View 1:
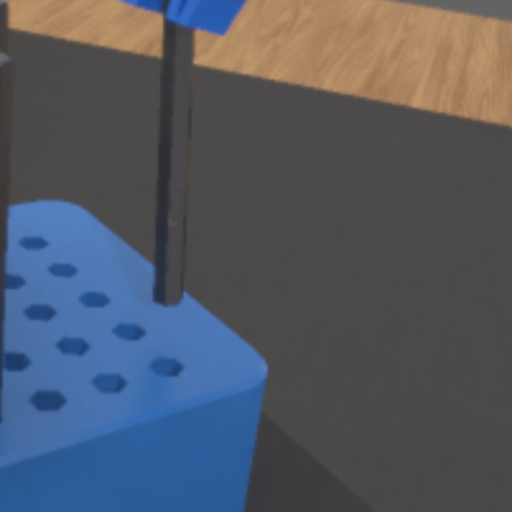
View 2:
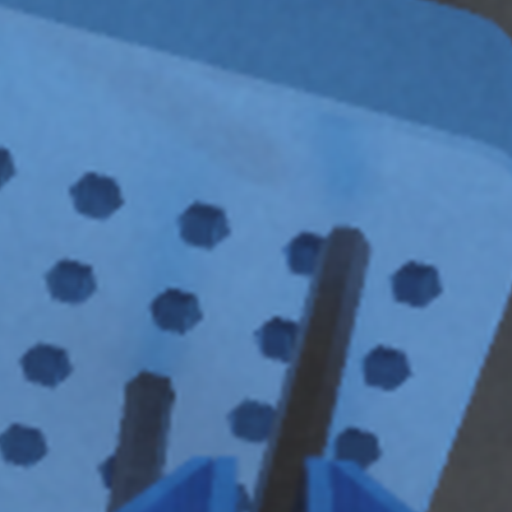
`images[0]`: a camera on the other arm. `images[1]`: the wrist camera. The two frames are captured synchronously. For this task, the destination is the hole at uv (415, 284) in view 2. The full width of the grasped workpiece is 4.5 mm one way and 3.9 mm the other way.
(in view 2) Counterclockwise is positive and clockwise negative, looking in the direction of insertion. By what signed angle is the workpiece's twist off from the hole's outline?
+15°
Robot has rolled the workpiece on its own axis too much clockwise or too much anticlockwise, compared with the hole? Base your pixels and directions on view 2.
anticlockwise
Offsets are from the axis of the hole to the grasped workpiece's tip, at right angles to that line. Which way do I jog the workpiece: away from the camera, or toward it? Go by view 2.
away
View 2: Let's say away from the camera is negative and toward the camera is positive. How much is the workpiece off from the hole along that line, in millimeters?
+6.8 mm
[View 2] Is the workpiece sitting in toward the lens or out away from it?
in
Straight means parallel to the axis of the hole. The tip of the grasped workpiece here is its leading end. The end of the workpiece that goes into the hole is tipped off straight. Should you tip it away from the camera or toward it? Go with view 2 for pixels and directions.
toward
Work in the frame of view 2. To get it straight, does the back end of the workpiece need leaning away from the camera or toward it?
Away from the camera
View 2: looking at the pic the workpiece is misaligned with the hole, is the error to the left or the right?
to the left
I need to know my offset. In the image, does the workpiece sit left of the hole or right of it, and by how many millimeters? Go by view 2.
Left of it, 6.0 mm
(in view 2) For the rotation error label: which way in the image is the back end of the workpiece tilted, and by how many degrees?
Left, 6°
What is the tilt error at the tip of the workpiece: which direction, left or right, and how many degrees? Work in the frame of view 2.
Right, 6°
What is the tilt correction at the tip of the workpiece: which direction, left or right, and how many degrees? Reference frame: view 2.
Left, 6°
